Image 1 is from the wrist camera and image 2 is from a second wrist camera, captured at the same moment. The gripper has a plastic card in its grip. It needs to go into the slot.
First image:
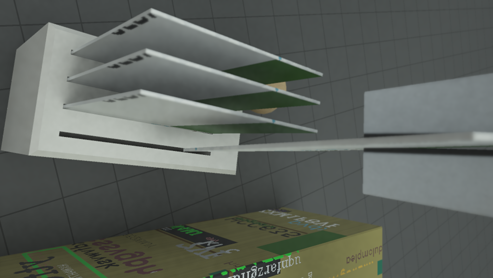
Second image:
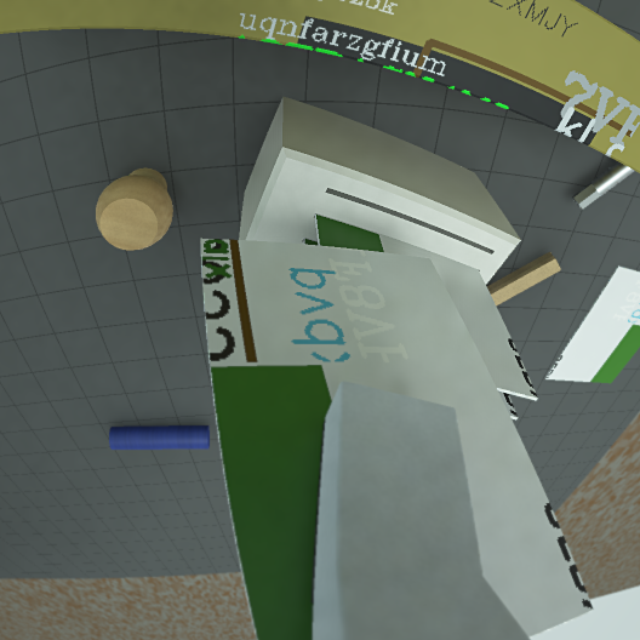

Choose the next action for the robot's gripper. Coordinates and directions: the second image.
Swing the plastic card's back end 5.6° to the left and 7.1° toward the viewer, pivoting on its leading end. Twist it 6.7° clockwise, as seen from its back end. Move the plastic card 23.6 mm to the right and 16.8 mm away from the viewer. Then guide it straight in.
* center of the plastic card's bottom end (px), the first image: (257, 149)
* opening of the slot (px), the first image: (144, 145)
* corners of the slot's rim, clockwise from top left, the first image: (62, 131), (209, 151), (208, 155), (61, 136)
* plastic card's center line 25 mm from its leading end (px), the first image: (306, 148)
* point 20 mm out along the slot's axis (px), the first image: (174, 146)
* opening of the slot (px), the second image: (417, 221)
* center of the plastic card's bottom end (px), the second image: (324, 247)
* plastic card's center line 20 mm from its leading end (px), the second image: (345, 309)
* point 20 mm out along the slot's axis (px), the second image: (434, 262)
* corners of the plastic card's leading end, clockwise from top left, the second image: (207, 238), (424, 257), (423, 260), (206, 241)
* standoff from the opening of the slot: 25.0 mm
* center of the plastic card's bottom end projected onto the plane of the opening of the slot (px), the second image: (317, 195)
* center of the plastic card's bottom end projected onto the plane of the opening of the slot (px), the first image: (214, 147)
